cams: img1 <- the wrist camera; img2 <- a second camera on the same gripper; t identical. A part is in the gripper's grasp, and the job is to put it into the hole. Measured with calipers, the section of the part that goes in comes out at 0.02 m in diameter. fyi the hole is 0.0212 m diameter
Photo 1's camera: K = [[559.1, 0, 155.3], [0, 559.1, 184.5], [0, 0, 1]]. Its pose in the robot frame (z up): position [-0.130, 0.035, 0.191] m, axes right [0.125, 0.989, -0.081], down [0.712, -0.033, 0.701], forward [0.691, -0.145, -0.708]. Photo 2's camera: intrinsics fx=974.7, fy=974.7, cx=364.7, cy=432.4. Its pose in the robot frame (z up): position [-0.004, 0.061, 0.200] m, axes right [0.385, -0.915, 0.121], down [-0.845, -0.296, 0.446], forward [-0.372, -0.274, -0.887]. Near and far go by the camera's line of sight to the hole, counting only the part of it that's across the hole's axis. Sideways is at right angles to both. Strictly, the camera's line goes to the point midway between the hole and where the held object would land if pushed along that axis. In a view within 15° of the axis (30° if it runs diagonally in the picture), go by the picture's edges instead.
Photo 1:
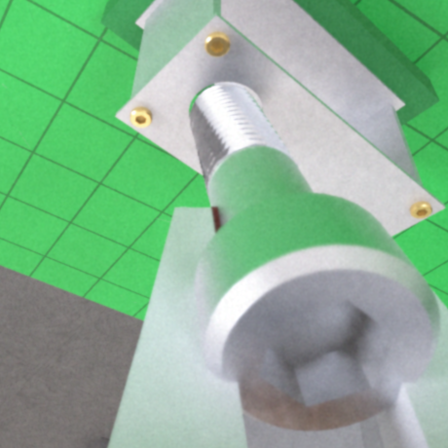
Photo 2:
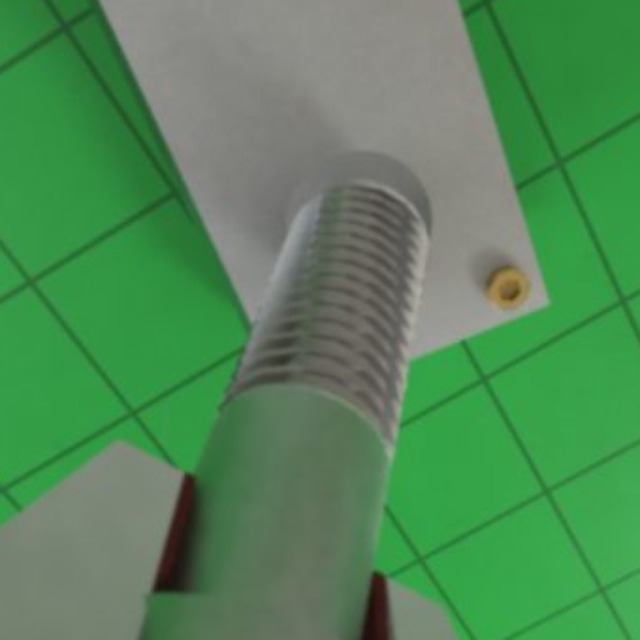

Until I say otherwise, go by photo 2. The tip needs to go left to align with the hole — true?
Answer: No

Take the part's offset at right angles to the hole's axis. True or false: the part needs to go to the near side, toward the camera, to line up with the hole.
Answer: True

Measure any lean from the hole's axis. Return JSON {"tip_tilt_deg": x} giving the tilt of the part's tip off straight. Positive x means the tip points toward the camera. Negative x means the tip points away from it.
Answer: {"tip_tilt_deg": 7}

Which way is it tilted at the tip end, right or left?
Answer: right

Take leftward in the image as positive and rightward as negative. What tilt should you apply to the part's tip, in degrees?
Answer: 19°

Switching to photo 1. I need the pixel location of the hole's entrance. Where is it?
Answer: (225, 112)

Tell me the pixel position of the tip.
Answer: (223, 116)

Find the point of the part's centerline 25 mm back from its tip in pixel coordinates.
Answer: (238, 149)

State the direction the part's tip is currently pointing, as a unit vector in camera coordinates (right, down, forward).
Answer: [-0.03, -0.43, 0.90]

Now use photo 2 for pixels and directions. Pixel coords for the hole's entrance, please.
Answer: (359, 225)

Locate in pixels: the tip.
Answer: (361, 241)

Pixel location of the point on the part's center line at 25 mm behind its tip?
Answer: (332, 340)

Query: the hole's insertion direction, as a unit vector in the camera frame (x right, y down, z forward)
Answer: [-0.12, -0.45, 0.89]

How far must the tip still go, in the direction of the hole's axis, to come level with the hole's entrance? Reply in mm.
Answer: 3 mm

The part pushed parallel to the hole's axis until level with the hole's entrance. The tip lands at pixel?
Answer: (358, 235)

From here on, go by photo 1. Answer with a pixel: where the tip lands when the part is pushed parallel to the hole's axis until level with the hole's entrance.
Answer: (223, 109)
